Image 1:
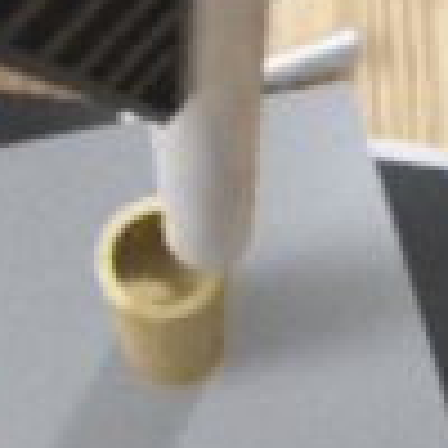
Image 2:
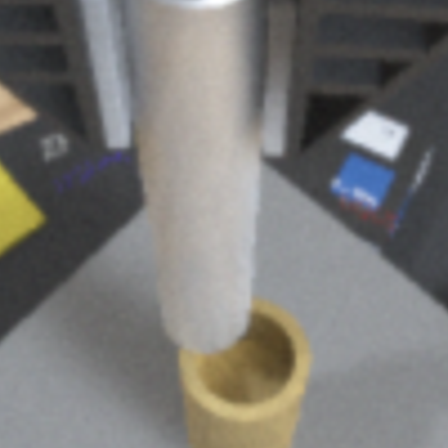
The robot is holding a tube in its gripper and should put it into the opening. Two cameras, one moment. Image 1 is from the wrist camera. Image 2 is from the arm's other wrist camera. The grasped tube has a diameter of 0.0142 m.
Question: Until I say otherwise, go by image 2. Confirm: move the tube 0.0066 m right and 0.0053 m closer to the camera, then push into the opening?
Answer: Yes. It's already straight, so go ahead.
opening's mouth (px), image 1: (160, 256)
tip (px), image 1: (208, 228)
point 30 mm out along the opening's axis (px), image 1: (148, 183)
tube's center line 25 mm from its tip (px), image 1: (206, 162)
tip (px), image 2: (205, 312)
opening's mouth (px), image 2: (245, 357)
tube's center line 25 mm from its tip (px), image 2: (203, 245)
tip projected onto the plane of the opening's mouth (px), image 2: (206, 327)
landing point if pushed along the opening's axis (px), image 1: (209, 243)
